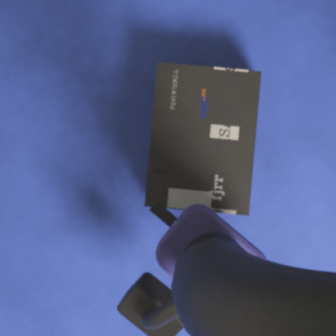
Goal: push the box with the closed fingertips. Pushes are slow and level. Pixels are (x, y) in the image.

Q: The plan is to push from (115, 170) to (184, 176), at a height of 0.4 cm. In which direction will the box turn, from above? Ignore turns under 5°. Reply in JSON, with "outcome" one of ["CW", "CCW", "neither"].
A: {"outcome": "CCW"}
